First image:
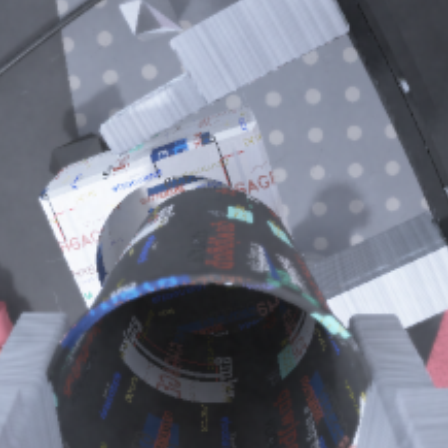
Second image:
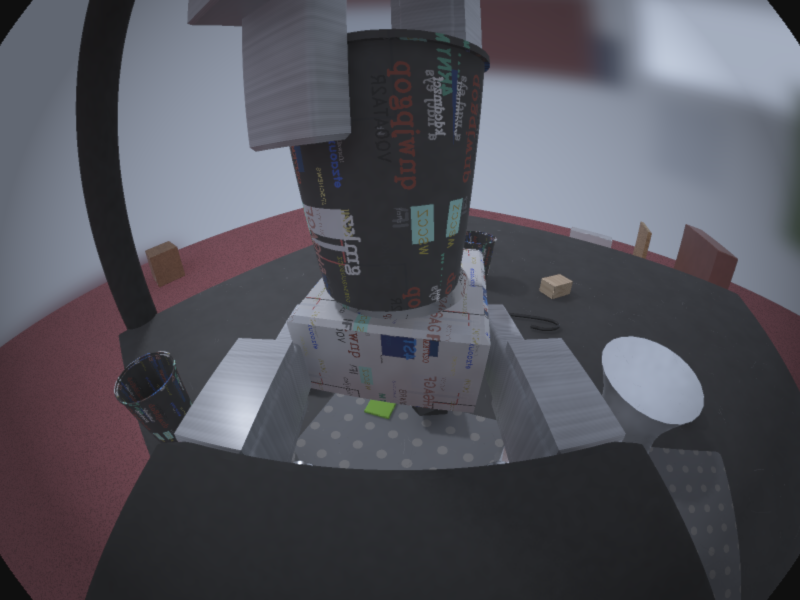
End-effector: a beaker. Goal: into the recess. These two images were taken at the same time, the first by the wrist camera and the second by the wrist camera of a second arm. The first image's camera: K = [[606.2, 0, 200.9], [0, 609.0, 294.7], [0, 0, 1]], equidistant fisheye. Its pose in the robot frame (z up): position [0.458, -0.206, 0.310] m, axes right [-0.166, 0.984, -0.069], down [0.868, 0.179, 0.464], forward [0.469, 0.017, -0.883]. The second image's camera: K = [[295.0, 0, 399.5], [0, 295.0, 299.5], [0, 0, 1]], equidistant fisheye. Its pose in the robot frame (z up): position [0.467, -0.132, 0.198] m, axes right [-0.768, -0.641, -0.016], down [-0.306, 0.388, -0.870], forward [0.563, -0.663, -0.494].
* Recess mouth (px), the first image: (186, 264)
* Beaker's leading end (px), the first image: (212, 265)
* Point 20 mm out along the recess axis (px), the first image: (183, 294)
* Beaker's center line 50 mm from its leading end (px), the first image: (210, 368)
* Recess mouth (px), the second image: (398, 276)
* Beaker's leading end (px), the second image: (391, 274)
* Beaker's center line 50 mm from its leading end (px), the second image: (383, 125)
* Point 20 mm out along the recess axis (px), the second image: (397, 226)
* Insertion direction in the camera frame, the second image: [0.02, 0.84, 0.55]
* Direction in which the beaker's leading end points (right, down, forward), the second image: [0.04, 0.85, 0.52]
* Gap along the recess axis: 5.2 mm
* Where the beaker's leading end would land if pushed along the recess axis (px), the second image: (391, 287)
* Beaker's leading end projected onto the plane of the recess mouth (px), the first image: (212, 258)
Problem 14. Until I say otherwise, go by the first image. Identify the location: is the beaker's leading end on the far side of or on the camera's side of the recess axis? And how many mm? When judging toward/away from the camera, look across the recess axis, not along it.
Camera's side, 2.0 mm
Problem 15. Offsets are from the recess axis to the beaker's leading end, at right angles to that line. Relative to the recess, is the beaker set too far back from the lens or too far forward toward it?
Too far forward toward the lens, 2.0 mm.
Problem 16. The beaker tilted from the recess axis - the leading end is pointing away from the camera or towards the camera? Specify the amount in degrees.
Towards, 2 deg
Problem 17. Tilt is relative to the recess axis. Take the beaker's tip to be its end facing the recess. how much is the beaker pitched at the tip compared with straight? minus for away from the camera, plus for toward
+2°
